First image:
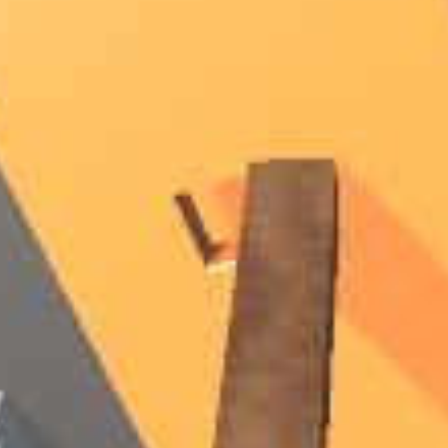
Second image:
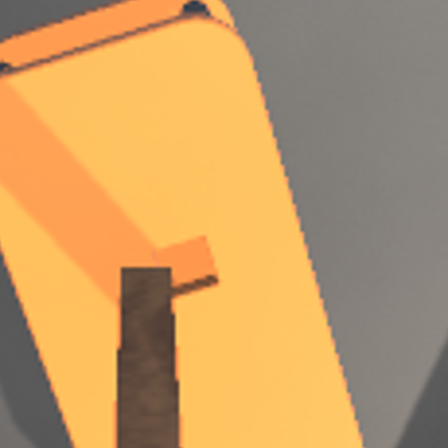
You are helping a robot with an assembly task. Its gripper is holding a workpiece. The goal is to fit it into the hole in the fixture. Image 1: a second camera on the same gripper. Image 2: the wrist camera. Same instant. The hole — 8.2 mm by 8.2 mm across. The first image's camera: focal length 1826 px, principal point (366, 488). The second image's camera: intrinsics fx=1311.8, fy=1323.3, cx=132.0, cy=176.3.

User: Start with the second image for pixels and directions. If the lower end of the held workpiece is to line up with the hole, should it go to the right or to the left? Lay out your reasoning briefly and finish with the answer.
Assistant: Tip at (146, 289), hole at (185, 268)
Gap along the axis ≈ 0.3 mm
Pushed straight in, it lands at (146, 289)
Its miss has a component of 41.9 px to the left
Scale that way ≈ 6.55 px/mm
Offset = 41.9 / 6.55 = 6.4 mm
Answer: right
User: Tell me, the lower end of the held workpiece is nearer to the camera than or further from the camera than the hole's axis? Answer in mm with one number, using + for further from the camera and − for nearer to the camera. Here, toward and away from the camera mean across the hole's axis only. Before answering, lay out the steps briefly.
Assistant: The second image: tip at (146, 289), hole at (185, 268)
The first image: tip at (295, 194), hole at (232, 223)
Let g be the gap along the axis, d the offset away from the second image's camera, and s the offset to the right in the second image
s ≈ -6.4 mm
In the second image it looks 2.2 mm out along the axis: 0.39 g + 0.92 d + 0.04 s = 2.2
In the first image it looks -3.7 mm out along the axis: 0.56 g - 0.77 d + 0.3 s = -3.7
Solving: g = 0.3 mm, d = 2.5 mm
Answer: +2.5
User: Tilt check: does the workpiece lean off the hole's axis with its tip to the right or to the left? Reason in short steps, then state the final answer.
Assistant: Tip at (146, 289)
30 mm back along its center line: (147, 382)
If it were straight, that would be at (156, 382)
The difference has a component of 8.9 px to the left
At about 7.62 px/mm, that's 8.9 / 7.62 = 1.2 mm
Its tail end leans asin(1.2 / 30) = 2° that way, so its tip points to the right
Answer: right
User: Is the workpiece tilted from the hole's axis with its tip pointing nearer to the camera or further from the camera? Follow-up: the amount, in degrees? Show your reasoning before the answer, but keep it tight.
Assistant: Tip at (146, 289)
30 mm back along its center line: (147, 382)
If it were straight, that would be at (156, 382)
The difference has a component of 1.2 px nearer to the camera
At about 6.9 px/mm, that's 1.2 / 6.9 = 0.2 mm
Its tail end leans asin(0.2 / 30) = 0° that way
Answer: 0°
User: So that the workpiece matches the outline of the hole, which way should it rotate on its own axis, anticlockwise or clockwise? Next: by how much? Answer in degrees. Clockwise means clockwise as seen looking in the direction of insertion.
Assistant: 17° anticlockwise
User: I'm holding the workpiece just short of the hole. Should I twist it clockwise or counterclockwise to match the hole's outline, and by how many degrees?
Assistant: Counterclockwise, 17 degrees.
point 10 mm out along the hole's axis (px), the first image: (219, 285)
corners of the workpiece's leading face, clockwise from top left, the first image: (249, 157), (336, 156), (339, 230), (255, 231)
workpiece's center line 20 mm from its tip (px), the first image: (283, 326)
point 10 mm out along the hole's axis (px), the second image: (190, 294)
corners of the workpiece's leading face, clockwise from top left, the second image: (120, 266), (171, 266), (171, 312), (121, 313)
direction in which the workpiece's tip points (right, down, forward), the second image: [0.01, -0.32, 0.95]
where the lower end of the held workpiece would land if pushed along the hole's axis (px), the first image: (295, 192)
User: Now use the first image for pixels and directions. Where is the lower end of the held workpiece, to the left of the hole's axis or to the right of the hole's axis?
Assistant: right
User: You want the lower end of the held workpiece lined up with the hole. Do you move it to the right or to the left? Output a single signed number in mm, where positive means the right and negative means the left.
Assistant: -5.2
